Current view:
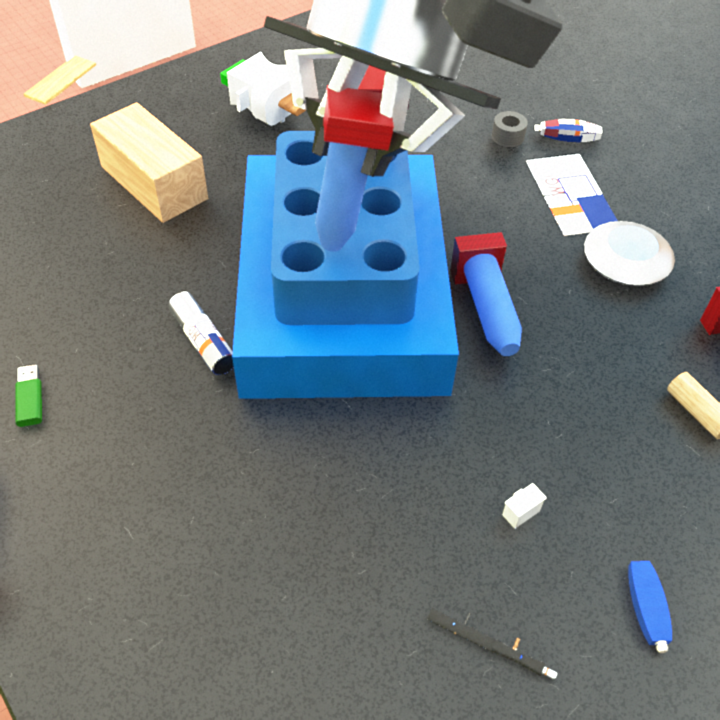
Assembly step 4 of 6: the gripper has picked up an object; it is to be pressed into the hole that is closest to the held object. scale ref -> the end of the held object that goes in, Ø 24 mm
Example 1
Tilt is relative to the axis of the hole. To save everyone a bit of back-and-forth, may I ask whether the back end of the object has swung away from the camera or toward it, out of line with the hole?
Away
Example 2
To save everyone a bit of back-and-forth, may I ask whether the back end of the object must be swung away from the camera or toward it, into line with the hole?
Toward
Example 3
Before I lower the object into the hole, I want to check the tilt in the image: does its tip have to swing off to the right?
Yes
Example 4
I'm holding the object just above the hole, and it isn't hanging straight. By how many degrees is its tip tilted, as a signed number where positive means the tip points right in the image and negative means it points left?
-10°
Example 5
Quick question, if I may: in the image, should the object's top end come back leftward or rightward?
It should come back 10° leftward.
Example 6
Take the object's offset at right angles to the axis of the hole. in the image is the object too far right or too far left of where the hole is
too far right
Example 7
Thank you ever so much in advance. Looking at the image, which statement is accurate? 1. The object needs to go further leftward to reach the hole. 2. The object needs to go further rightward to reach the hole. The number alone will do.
1
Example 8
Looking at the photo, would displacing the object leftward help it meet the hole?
Yes
